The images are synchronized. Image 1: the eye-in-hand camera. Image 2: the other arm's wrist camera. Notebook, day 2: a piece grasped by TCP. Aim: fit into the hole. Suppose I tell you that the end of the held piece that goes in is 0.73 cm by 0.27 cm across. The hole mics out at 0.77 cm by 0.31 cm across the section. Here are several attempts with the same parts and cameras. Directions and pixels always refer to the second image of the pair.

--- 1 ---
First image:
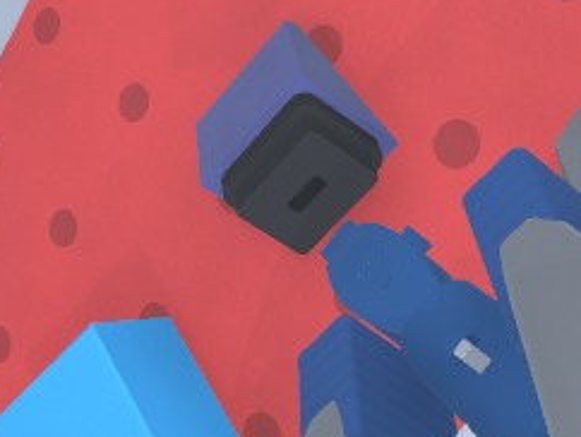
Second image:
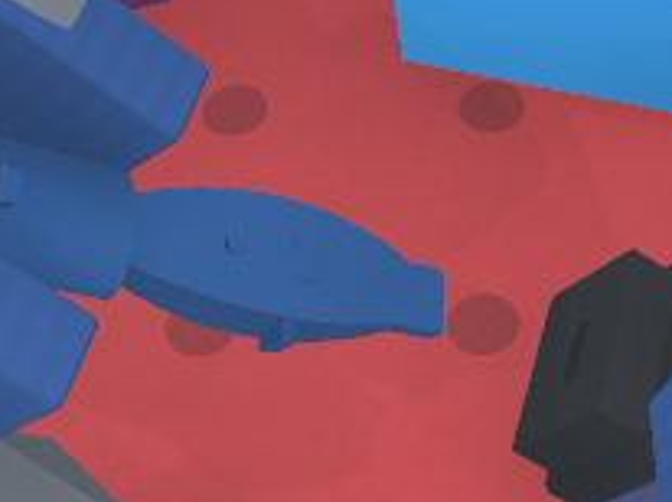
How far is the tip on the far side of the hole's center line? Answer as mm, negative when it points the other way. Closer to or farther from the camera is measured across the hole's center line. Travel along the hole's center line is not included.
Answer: -1.5

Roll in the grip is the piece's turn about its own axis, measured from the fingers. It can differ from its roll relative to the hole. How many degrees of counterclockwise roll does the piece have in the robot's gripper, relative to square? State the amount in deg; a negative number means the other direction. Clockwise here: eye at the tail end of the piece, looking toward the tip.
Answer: -2
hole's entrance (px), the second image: (573, 349)
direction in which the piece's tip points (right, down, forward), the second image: [0.79, 0.23, 0.57]

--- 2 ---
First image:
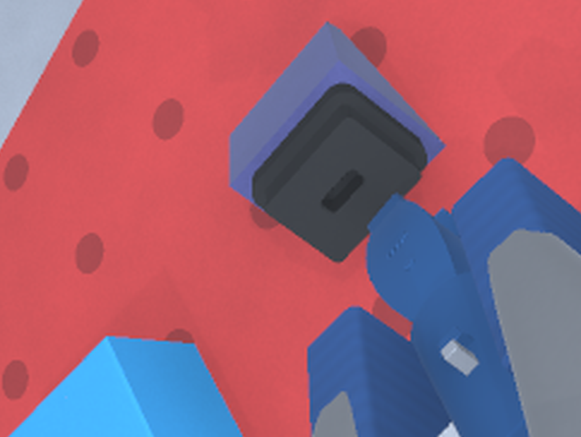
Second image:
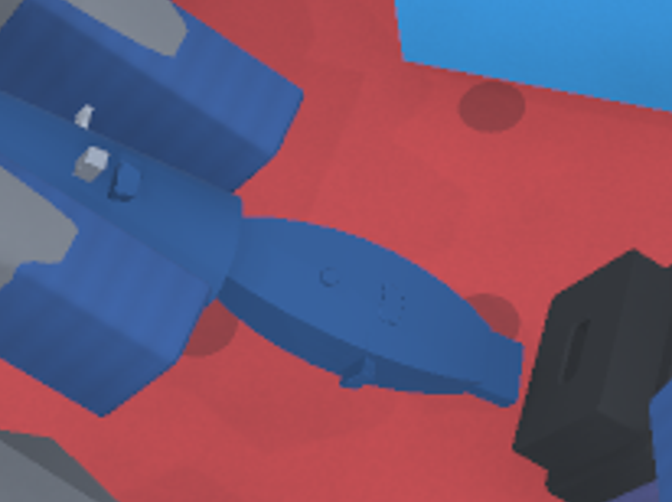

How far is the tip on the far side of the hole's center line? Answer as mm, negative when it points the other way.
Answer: 4.3

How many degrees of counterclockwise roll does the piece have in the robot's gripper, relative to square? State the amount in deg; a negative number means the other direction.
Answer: 0
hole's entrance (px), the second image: (573, 349)
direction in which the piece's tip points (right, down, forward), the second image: [0.81, 0.40, 0.43]

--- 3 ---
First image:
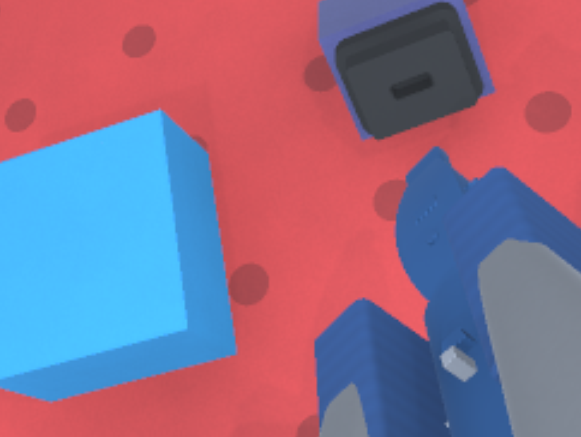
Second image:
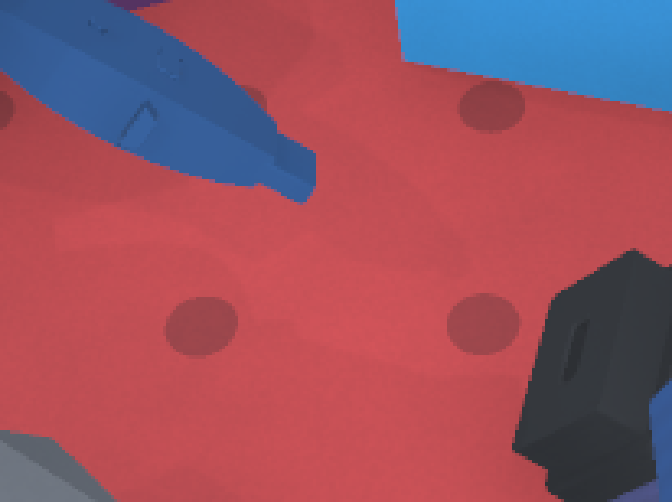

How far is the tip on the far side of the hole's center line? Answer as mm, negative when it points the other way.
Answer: -1.9

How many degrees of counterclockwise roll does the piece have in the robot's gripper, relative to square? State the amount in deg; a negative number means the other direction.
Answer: 0
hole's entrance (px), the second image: (573, 349)
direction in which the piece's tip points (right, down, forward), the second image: [0.81, 0.46, 0.37]

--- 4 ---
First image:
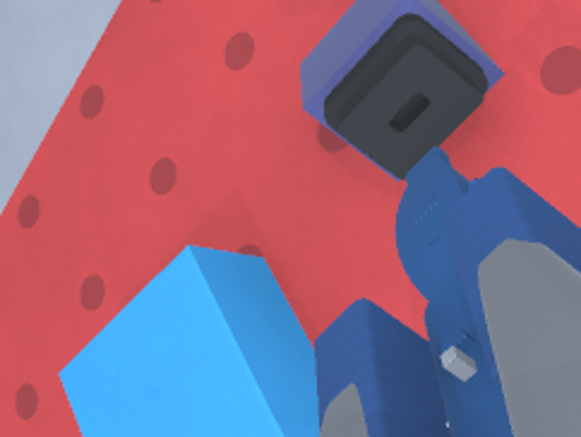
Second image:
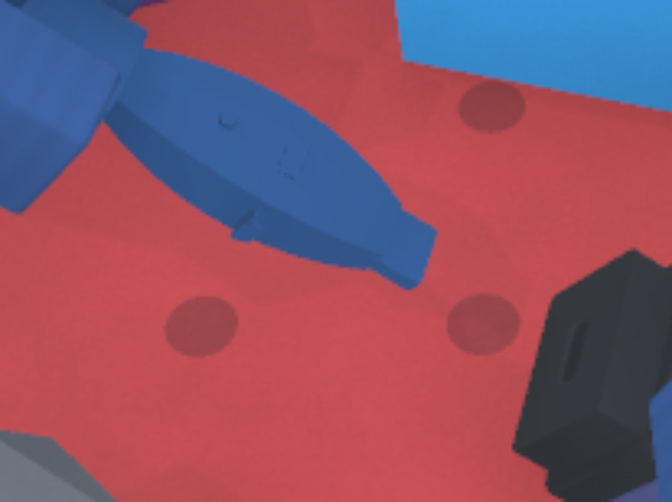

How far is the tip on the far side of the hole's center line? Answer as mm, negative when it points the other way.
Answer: 0.0

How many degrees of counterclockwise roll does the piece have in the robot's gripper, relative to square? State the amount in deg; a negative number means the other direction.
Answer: 0
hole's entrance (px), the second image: (573, 349)
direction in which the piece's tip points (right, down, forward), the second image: [0.80, 0.50, 0.33]

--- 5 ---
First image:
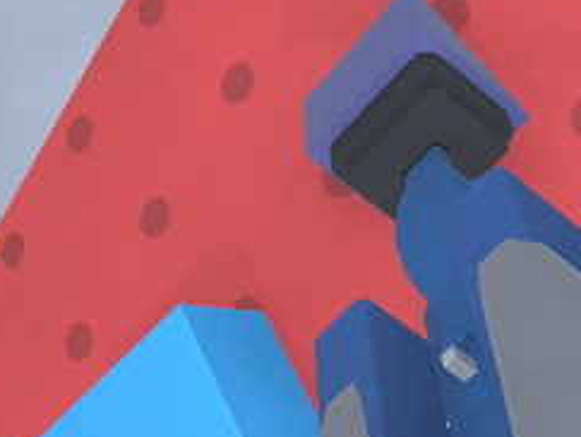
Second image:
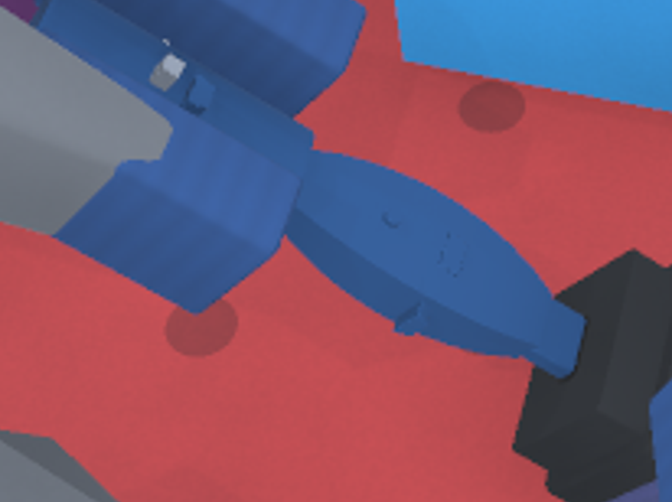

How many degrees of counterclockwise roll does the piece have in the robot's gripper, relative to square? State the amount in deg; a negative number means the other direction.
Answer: 0
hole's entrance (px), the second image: (573, 349)
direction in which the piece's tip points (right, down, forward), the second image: [0.80, 0.50, 0.33]
